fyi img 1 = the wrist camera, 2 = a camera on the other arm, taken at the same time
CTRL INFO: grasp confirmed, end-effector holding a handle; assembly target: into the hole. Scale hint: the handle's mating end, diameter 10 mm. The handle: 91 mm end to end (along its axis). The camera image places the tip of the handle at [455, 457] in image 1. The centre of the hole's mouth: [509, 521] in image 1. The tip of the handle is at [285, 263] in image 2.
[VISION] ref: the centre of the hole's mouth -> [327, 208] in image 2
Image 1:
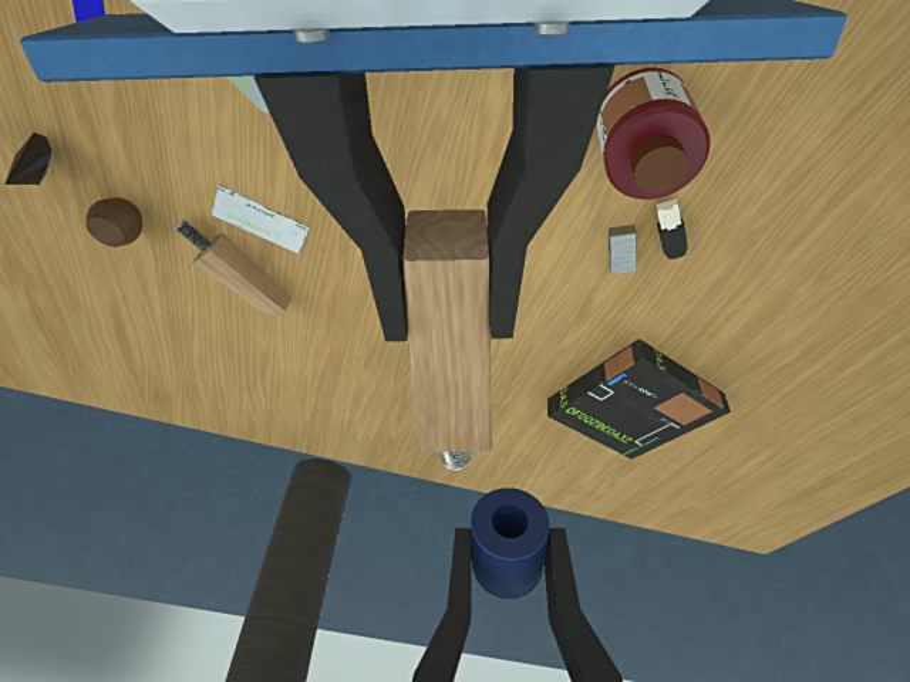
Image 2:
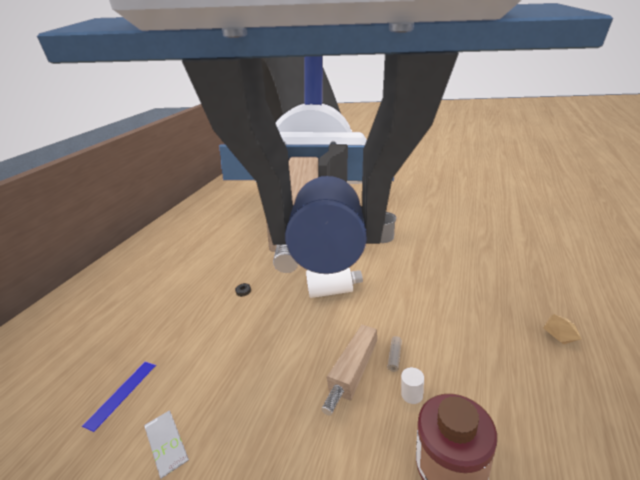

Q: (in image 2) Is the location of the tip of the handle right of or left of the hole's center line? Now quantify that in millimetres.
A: Left, 11.8 mm

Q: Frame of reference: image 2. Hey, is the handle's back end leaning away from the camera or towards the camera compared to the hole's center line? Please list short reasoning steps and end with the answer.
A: Tip at [285, 263]
50 mm back along its center line: [297, 203]
If it were straight, that would be at [297, 215]
The difference has a component of 12.6 px towards the camera
At about 1.86 px/mm, that's 12.6 / 1.86 = 6.8 mm
Its back end leans asin(6.8 / 50) = 8° that way, so its tip points away from the camera
Answer: Towards

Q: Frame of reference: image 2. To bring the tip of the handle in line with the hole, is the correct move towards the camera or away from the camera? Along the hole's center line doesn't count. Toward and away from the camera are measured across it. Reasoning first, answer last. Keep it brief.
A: Image 2: tip at [285, 263], hole at [327, 208]
Image 1: tip at [455, 457], hole at [509, 521]
Let g be the gap along the axis, d the offset away from image 2's camera, and s the offset to the right in image 2
s ≈ -11.8 mm
In image 2 it looks -22.0 mm out along the axis: 0.35 g - 0.93 d - 0.12 s = -22.0
In image 1 it looks 18.2 mm out along the axis: 0.5 g + 0.82 d + 0.27 s = 18.2
Solving: g = 0.9 mm, d = 25.5 mm
Answer: Towards

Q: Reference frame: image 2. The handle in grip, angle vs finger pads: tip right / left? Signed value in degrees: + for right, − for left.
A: -1
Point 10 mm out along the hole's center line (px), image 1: [511, 502]
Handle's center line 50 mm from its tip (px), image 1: [451, 362]
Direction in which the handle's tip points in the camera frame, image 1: [0.01, 0.66, 0.75]
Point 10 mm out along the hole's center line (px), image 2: [327, 199]
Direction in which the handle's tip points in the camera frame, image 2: [-0.03, 0.54, -0.84]
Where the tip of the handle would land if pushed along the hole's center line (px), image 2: [285, 264]
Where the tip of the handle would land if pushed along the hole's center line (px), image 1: [456, 458]
